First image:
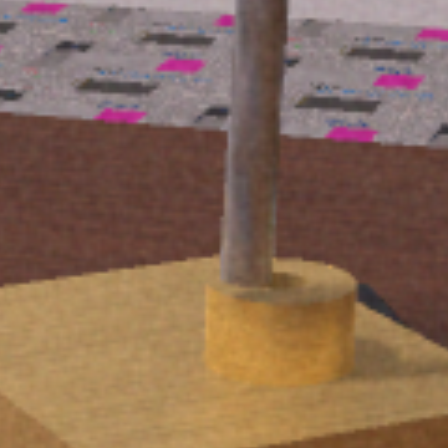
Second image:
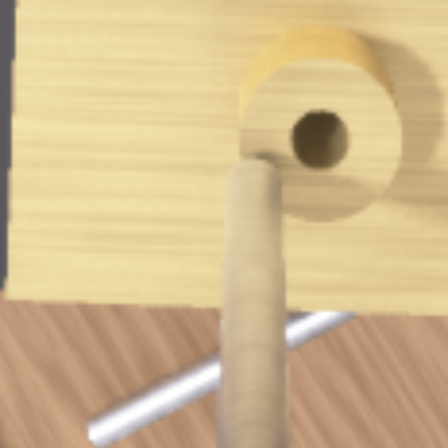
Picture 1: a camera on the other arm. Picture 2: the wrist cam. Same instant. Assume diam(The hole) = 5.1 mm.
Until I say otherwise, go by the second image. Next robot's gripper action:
Tilt the gripped cylinder's tail end 4° closer to the camera, pivoting on its tip. Shift the gripped cylinder 5.8 mm right and 2.7 mm closer to the camera. Then push it straight in.
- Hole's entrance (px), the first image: x=280, y=280
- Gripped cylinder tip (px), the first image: x=245, y=277
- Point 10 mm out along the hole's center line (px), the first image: x=282, y=178
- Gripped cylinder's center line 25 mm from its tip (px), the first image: x=261, y=16
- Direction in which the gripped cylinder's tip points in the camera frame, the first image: [-0.02, 0.95, 0.30]
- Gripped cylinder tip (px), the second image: x=253, y=185
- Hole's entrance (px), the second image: x=320, y=140
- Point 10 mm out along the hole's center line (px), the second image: x=325, y=193
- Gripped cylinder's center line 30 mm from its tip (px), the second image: x=254, y=429
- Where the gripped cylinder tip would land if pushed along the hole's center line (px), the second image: x=253, y=175
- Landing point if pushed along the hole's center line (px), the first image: x=245, y=298
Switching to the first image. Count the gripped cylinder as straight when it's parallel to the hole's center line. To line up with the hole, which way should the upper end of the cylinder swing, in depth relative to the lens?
Away from the lens
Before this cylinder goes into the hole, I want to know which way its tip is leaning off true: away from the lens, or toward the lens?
Away from the lens
